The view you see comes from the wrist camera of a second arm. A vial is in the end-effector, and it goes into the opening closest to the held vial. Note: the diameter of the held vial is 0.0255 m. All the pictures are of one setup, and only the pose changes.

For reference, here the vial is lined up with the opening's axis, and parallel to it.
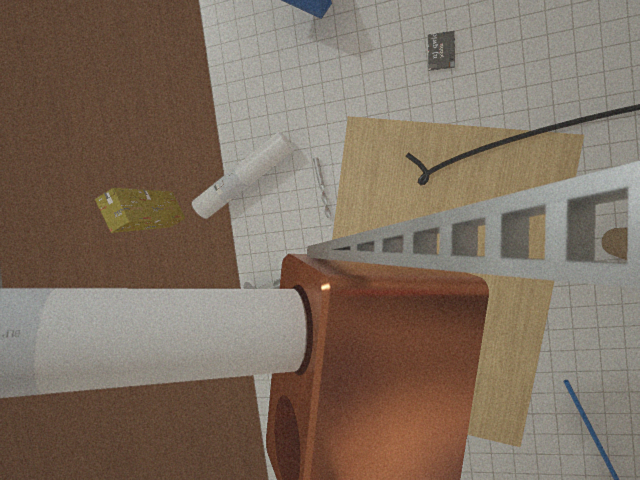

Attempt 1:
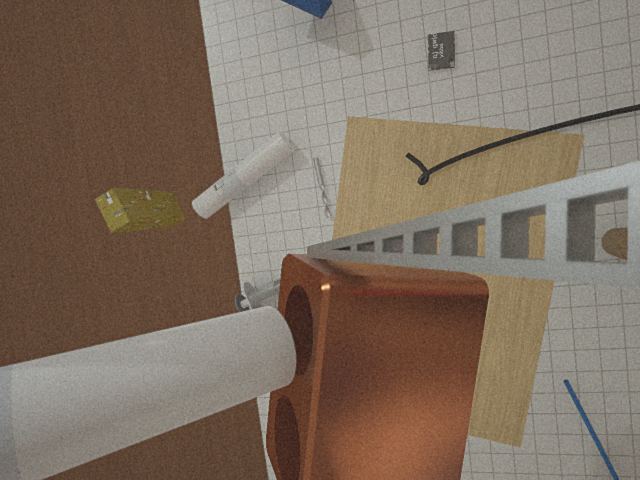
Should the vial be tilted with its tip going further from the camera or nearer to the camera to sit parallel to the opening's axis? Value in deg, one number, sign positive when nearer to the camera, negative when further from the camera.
10

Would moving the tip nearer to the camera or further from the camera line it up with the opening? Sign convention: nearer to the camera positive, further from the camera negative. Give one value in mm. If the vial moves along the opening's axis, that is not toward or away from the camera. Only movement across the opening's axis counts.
4.5

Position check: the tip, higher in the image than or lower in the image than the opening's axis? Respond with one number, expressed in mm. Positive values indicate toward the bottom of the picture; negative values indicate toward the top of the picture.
4.5

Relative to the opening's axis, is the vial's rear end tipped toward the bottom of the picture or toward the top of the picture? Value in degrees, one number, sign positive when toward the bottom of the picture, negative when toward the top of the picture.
12

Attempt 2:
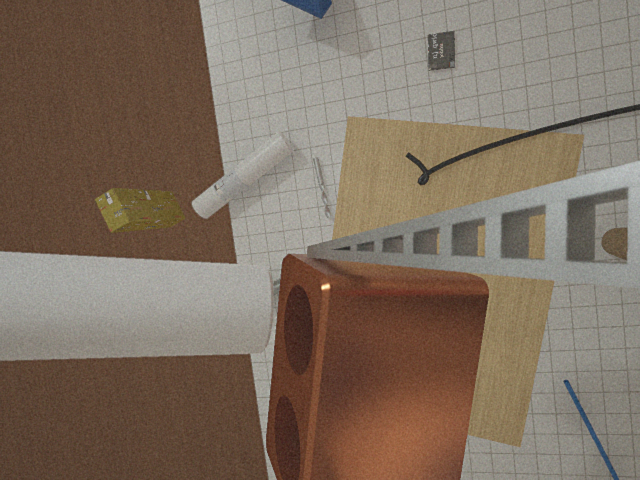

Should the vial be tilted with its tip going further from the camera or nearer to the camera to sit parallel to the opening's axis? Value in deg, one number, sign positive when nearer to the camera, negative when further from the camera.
-2

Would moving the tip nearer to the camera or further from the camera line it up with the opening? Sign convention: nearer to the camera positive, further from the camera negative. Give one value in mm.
-5.6

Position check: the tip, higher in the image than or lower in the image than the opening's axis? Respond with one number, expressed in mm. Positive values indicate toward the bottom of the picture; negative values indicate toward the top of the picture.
-6.4

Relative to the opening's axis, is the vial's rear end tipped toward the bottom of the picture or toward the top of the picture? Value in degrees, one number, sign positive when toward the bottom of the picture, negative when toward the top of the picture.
-2

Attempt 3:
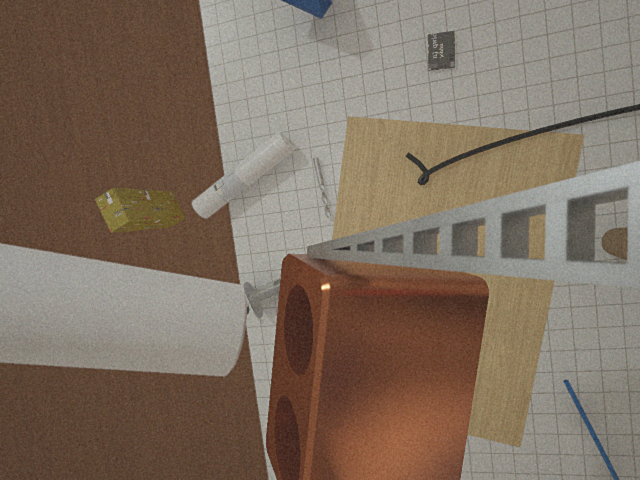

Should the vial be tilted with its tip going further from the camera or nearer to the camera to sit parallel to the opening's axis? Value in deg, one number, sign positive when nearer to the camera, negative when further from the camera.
5

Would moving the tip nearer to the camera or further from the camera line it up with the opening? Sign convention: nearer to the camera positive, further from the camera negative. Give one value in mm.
-5.0

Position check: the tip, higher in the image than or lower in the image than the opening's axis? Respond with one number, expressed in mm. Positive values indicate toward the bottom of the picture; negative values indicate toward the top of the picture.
-0.7

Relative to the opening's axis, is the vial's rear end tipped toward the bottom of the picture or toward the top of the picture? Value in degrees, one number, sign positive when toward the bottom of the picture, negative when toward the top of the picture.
-9

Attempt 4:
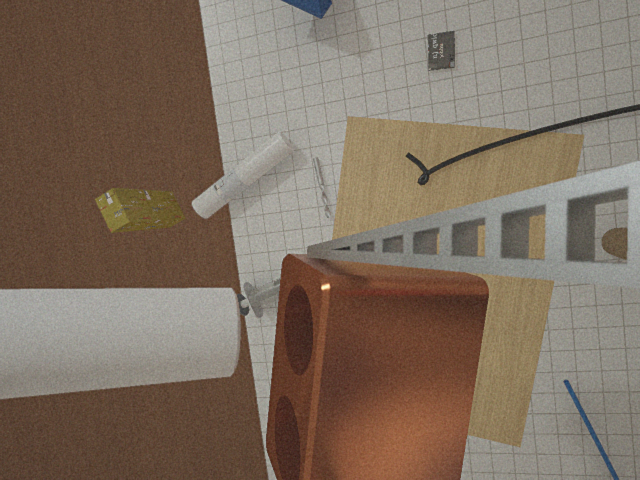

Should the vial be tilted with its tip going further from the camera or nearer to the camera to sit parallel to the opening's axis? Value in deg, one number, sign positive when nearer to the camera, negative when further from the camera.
0

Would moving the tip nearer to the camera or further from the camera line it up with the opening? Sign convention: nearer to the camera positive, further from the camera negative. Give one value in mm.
-0.2

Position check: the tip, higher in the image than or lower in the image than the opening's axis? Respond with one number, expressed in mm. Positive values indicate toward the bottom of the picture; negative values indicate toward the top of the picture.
-0.2

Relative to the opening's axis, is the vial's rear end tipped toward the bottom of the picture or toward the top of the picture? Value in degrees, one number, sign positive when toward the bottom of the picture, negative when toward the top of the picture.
0

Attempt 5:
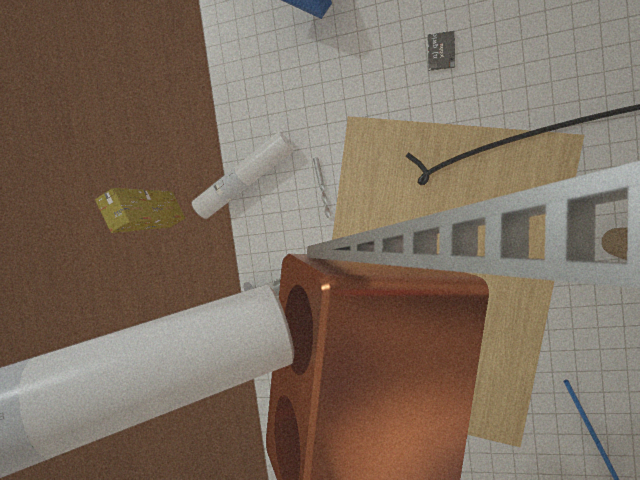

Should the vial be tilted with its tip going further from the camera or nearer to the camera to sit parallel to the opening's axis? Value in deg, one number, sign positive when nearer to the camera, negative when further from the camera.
-8

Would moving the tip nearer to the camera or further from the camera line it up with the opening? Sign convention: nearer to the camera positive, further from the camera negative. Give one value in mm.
-0.5

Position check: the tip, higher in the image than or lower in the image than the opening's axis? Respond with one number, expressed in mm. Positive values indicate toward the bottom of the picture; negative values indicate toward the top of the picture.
-2.1

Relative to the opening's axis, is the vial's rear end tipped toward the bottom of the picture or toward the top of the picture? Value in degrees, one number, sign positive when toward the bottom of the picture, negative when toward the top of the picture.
17

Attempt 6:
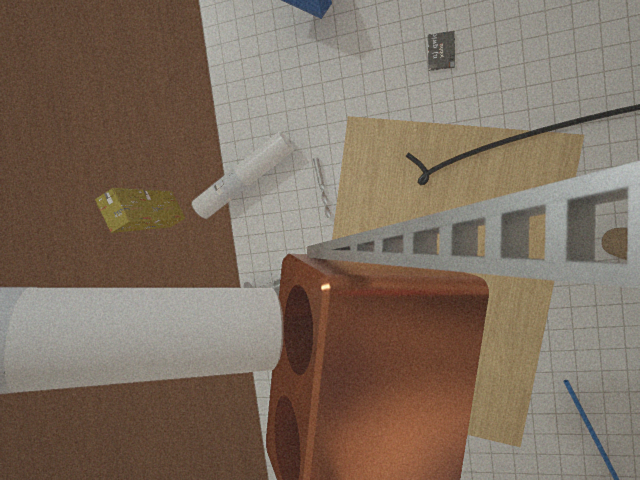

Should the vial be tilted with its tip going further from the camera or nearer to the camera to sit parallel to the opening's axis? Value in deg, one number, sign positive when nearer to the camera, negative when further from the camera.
0

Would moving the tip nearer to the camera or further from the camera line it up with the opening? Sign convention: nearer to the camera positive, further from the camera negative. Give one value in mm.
3.0

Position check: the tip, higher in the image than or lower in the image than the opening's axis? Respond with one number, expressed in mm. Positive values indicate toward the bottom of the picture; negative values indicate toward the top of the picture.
-0.6

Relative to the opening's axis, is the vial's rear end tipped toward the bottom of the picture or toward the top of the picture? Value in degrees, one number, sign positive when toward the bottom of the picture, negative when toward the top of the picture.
0

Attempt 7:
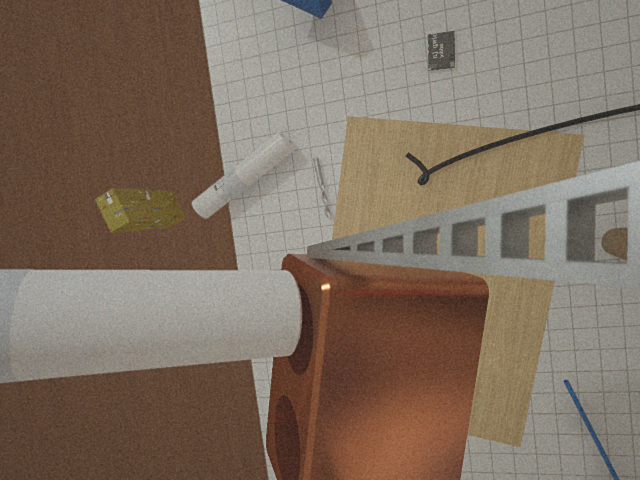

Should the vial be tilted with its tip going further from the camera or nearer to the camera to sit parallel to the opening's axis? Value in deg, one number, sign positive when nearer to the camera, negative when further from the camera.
1

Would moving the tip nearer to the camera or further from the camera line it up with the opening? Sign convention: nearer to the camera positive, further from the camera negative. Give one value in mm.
-4.7

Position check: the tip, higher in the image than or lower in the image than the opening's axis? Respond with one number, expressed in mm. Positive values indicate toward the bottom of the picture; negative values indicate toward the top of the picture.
-5.2

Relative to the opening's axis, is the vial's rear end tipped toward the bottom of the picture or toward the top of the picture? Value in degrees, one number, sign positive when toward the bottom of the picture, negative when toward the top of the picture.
1
